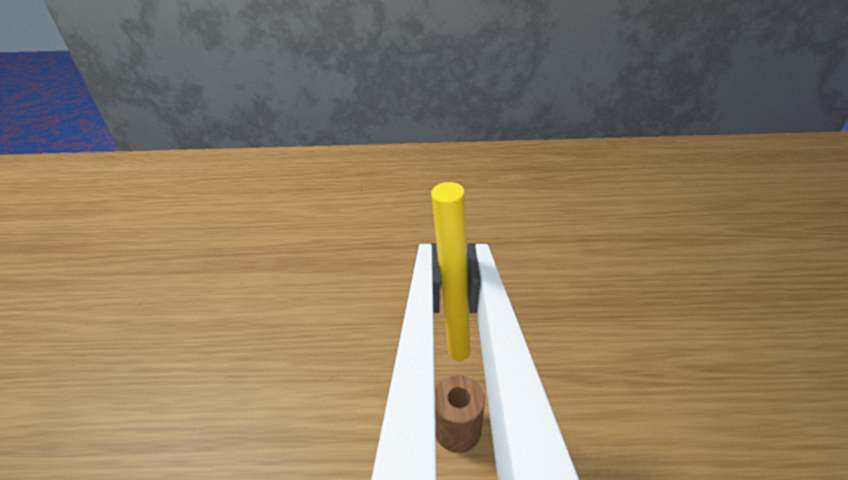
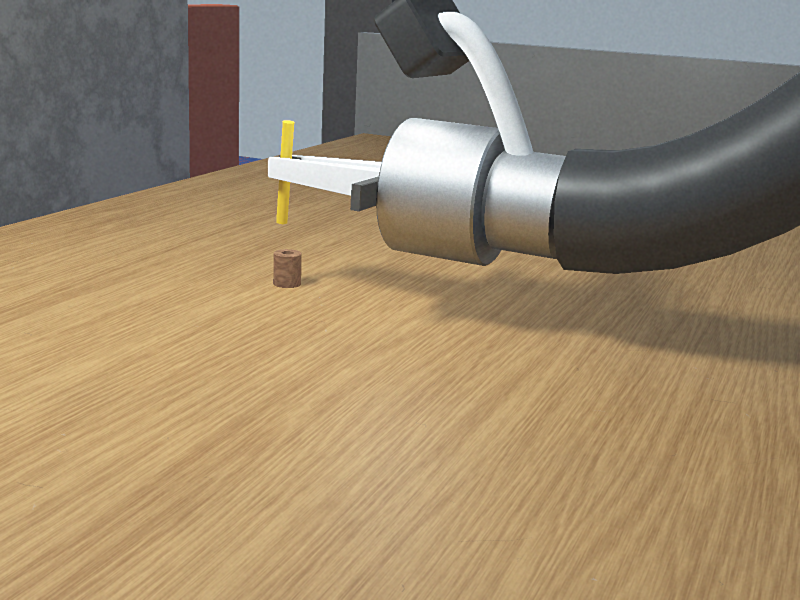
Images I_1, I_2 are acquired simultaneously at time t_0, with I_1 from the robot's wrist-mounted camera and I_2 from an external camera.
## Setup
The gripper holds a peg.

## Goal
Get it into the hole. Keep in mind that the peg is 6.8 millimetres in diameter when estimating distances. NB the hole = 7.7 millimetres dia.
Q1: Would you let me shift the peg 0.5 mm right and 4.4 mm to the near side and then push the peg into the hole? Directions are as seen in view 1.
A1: Not yet. Tilt the peg's rear end 3.6° right and 6.1° to the far side, pivoting on its bottom. Then make that move, and guide it straight in.
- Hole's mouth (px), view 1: (458, 397)
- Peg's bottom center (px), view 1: (459, 351)
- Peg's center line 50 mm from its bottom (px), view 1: (450, 234)
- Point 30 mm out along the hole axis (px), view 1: (461, 338)
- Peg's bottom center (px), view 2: (281, 222)
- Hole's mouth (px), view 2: (287, 252)
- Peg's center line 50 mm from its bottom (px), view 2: (287, 142)
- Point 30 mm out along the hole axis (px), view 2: (288, 204)
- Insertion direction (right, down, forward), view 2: [-0.05, 0.95, 0.30]
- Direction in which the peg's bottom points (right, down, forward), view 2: [-0.11, 0.91, 0.40]
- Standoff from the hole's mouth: 18.4 mm
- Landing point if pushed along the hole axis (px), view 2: (281, 251)
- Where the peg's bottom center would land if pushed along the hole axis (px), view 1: (457, 385)
